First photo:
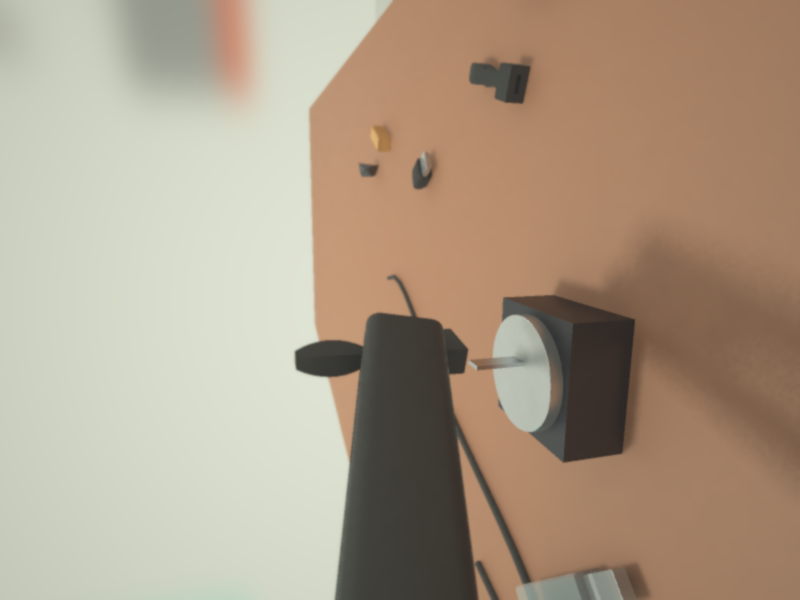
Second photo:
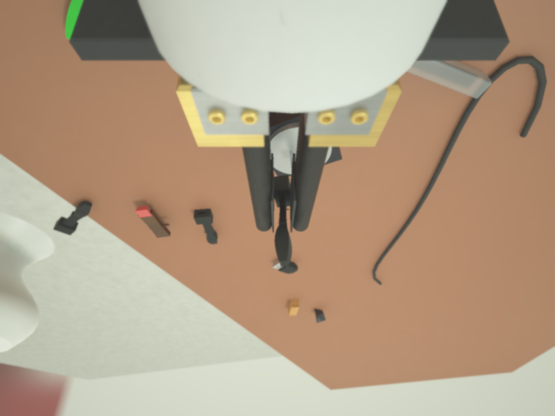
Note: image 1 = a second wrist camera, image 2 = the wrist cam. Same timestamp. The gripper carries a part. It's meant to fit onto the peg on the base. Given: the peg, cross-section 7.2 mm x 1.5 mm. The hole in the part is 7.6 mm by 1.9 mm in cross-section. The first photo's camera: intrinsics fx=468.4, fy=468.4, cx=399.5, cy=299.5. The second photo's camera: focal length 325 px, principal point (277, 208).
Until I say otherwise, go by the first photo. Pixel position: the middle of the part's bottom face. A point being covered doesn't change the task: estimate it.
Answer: (457, 350)
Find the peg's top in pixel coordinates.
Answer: (472, 365)
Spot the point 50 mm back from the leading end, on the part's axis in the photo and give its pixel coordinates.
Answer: (304, 359)
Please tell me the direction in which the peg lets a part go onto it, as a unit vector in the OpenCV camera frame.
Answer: [0.97, -0.05, 0.25]
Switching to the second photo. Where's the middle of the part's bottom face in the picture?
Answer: (282, 184)
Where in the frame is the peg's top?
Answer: (294, 175)
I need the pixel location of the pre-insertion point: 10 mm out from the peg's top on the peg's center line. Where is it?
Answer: (296, 187)
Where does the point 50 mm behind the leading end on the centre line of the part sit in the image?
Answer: (283, 258)
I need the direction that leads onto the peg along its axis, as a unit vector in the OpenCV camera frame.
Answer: [-0.05, -0.80, 0.59]
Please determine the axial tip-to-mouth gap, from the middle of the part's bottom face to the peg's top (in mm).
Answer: 7.3 mm
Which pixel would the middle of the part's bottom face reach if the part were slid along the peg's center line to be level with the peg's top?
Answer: (281, 174)
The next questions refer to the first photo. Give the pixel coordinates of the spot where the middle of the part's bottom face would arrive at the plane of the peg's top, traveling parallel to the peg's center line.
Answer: (477, 348)
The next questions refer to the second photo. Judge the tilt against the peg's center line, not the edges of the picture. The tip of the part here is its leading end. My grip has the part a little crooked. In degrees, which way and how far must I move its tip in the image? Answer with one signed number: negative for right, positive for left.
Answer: 2.6°
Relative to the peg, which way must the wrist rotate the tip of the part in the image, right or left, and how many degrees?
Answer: Left, 2.6 degrees
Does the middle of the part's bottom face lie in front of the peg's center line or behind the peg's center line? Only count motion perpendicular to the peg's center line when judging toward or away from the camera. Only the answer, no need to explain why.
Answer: In front
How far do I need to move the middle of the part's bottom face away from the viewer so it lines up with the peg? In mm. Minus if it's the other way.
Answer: +1.4
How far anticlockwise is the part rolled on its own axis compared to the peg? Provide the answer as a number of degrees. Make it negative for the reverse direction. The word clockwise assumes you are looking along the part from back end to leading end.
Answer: -12.7
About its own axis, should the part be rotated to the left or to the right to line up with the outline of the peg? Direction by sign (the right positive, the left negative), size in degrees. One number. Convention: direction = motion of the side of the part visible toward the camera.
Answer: -12.7
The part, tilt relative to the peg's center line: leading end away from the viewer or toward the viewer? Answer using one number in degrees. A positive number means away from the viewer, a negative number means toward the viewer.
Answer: +2.2
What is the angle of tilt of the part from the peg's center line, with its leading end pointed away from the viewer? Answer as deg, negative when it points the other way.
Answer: +2.2
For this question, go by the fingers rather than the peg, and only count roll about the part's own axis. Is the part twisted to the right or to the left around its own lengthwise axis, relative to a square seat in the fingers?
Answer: Left
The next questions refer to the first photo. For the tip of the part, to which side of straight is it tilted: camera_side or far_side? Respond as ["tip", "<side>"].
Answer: ["tip", "far_side"]
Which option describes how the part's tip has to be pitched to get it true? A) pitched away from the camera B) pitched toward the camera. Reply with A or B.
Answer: B
